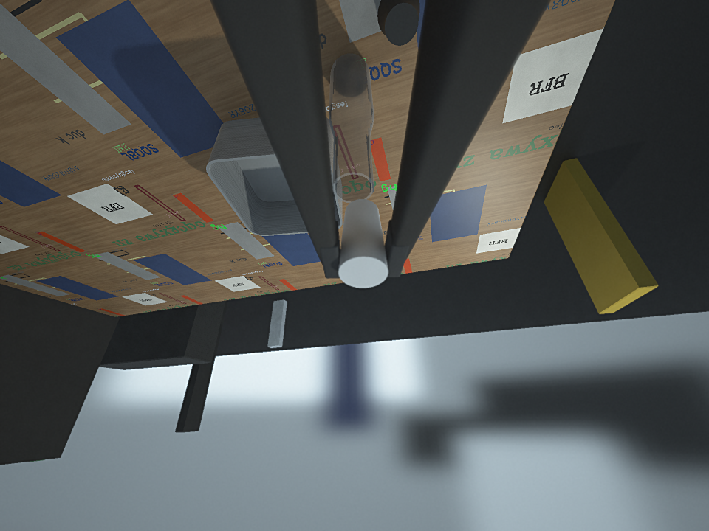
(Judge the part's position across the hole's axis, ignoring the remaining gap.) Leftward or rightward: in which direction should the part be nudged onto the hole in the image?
Leftward

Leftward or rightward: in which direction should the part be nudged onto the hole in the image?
Leftward

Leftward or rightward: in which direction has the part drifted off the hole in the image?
Rightward

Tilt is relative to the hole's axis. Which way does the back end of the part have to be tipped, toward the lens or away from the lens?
Away from the lens

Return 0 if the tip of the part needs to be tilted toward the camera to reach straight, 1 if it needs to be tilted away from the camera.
0

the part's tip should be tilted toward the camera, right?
yes
